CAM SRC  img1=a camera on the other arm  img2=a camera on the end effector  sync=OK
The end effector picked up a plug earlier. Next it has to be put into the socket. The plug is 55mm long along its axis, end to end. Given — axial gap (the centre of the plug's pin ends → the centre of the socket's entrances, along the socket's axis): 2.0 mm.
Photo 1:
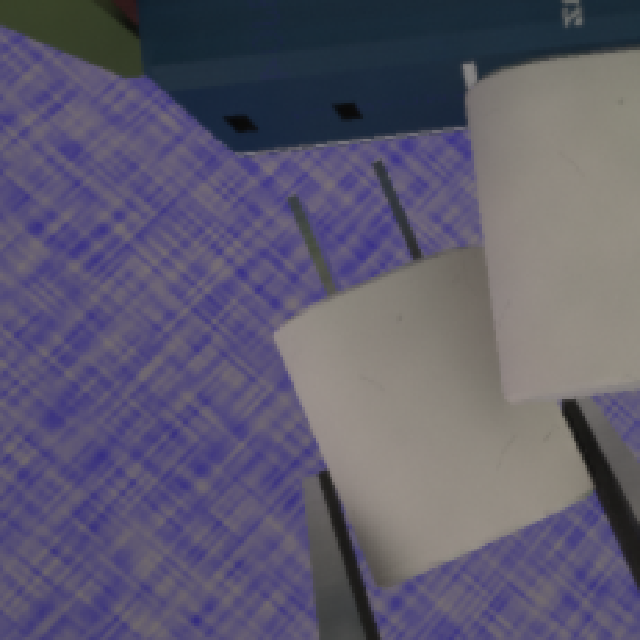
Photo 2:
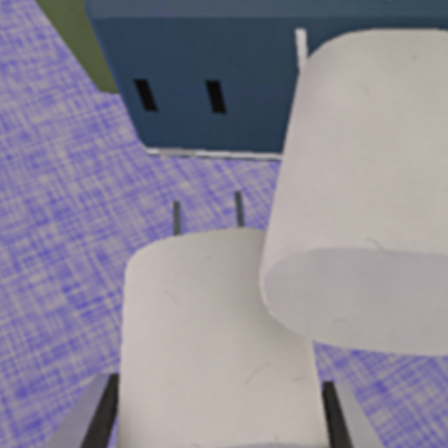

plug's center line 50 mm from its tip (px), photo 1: [474, 505]
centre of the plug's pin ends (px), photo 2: [209, 204]
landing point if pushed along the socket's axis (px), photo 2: [211, 197]
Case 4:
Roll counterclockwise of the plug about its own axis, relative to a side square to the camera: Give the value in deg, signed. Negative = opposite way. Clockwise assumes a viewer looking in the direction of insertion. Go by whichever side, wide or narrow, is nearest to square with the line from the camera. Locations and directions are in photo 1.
4.2
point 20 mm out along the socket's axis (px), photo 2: [148, 185]
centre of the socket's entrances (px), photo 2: [180, 96]
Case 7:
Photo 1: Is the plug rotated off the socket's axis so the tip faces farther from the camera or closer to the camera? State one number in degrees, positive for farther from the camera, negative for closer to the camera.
4.5
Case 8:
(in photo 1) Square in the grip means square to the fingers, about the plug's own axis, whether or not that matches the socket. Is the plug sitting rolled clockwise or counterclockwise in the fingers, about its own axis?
counterclockwise
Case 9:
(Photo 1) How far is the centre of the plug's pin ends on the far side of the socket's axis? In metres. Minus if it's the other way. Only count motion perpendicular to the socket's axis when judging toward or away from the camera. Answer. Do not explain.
0.0269
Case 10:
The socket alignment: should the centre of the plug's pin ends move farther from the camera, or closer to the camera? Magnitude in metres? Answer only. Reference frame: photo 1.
closer, 0.0269 m
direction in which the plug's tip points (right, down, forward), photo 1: [-0.41, -0.91, 0.10]
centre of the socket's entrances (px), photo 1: [295, 117]
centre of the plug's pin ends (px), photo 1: [337, 181]
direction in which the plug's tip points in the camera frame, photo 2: [-0.10, -0.79, 0.60]
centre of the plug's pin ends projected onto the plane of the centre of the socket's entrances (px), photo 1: [335, 167]
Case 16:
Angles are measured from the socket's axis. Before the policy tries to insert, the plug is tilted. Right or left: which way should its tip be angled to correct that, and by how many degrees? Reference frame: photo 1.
Right, 15.4 degrees
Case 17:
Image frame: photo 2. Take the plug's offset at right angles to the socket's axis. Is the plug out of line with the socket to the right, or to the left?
right
